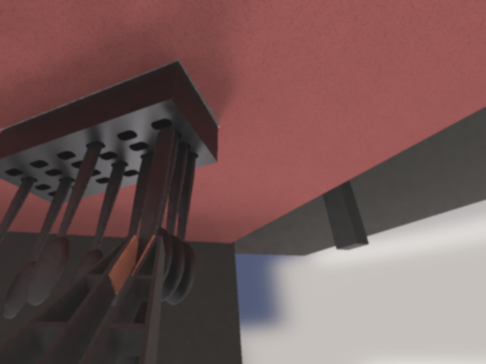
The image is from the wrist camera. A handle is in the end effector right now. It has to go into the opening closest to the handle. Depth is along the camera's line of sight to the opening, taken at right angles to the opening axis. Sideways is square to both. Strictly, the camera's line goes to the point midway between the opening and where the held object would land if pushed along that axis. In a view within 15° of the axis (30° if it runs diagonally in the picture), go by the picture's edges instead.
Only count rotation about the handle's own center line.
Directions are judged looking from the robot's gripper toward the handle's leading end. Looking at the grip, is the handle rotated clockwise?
no

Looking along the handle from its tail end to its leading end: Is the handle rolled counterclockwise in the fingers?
yes
